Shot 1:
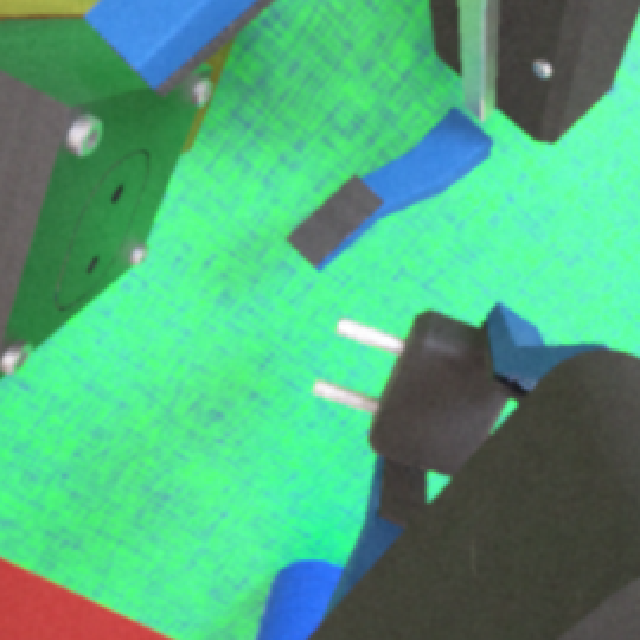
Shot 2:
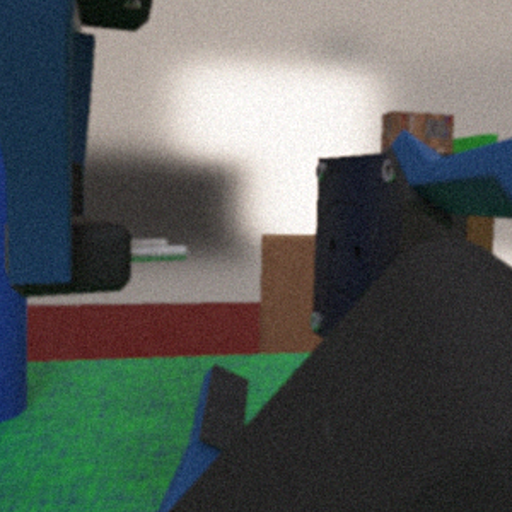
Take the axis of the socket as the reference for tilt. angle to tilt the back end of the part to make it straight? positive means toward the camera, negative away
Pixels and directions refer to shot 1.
-4.6°

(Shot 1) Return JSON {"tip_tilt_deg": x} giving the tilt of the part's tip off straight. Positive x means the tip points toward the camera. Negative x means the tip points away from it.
{"tip_tilt_deg": -4.6}

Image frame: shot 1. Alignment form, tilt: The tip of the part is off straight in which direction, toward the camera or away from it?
The tip is off straight by 4.6° away from the camera.

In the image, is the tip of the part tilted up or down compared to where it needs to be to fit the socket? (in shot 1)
down

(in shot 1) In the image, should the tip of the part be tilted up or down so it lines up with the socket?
up

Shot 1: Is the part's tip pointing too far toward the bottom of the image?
Yes

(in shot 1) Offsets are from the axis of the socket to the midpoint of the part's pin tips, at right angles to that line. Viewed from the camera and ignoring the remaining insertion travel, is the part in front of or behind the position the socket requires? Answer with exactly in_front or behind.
behind

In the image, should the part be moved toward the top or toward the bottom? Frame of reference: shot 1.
Top
